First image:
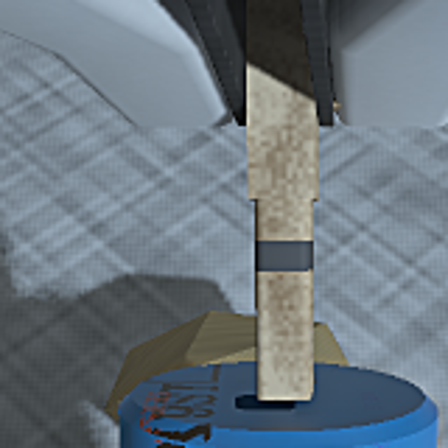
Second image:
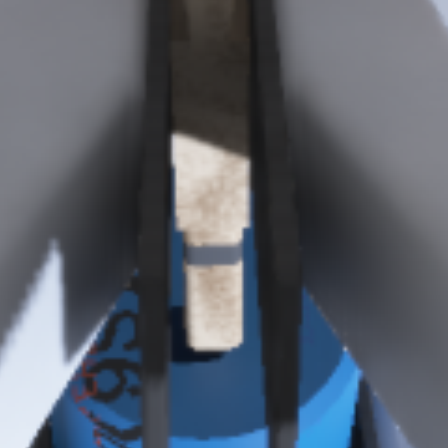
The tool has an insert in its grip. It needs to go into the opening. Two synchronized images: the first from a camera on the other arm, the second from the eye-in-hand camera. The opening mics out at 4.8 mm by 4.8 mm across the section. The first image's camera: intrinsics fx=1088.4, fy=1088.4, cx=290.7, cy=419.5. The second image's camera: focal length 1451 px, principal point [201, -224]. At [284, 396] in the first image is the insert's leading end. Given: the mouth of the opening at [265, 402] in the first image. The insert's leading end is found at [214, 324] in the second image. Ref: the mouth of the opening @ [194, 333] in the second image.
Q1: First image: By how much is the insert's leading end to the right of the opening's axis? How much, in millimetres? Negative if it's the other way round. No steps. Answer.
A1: 1.6
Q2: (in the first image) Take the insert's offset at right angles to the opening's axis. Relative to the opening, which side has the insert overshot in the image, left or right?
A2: Right
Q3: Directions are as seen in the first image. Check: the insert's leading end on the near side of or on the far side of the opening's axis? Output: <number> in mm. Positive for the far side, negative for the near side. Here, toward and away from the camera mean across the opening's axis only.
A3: 0.3
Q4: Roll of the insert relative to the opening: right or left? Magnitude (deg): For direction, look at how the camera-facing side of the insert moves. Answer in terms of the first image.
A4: 5.6° left
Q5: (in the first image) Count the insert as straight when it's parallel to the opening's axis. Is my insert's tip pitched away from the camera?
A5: No.
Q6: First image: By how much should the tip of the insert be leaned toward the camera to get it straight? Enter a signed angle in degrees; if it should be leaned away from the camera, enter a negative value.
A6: -6.3°
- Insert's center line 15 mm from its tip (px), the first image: [284, 207]
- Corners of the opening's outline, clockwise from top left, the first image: [236, 394], [294, 395], [296, 410], [234, 409]
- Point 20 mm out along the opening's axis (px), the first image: [267, 145]
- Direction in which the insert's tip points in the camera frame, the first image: [0.00, 0.99, 0.16]
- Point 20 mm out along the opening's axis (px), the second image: [196, 184]
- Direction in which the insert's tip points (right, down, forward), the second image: [0.01, 0.83, 0.56]
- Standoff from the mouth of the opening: 0.4 mm
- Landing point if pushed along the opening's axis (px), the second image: [213, 327]
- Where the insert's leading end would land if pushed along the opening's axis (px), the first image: [284, 401]
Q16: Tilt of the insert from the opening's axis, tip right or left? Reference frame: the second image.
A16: Right
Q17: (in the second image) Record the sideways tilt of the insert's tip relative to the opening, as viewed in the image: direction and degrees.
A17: Right, 1.6°
